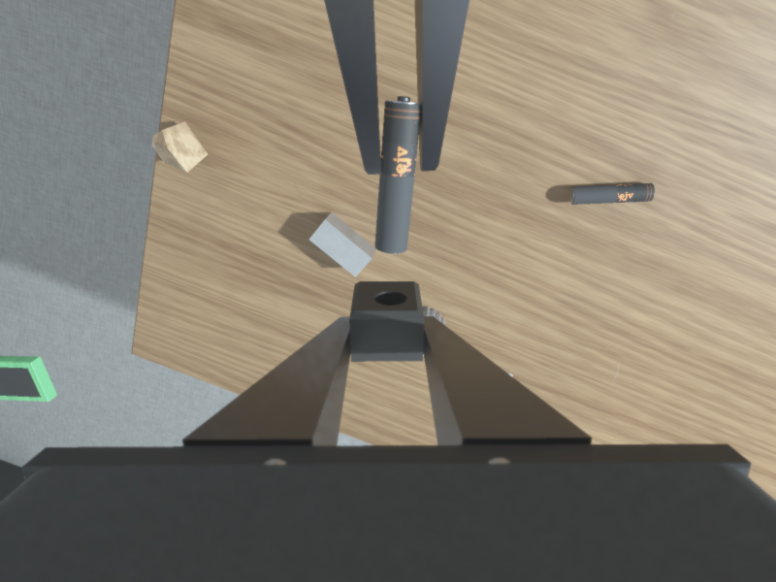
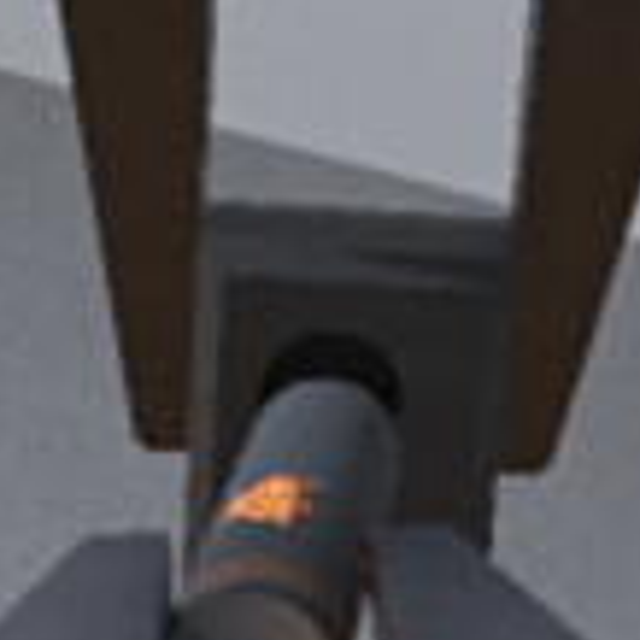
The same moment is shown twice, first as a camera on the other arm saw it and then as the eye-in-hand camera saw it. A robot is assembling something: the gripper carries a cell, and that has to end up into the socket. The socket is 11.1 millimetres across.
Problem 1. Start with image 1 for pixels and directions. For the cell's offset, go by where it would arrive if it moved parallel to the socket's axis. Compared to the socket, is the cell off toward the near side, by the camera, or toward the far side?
Toward the near side, 1 mm.

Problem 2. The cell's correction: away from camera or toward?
Away from the camera.

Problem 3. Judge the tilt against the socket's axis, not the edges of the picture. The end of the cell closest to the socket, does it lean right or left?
It leans left.

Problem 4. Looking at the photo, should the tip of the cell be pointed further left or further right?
It should be pointed further right.
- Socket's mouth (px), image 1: x=390, y=298
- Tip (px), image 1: x=390, y=248
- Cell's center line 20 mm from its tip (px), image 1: x=396, y=186
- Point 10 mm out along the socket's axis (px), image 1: x=390, y=271
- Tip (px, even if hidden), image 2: x=326, y=451
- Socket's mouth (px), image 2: x=330, y=400
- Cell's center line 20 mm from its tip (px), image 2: x=295, y=539
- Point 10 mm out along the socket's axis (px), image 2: x=327, y=437
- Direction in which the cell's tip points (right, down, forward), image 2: [0.12, -0.27, 0.96]
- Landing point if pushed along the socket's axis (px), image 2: x=330, y=382
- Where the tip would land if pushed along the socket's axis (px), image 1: x=390, y=300
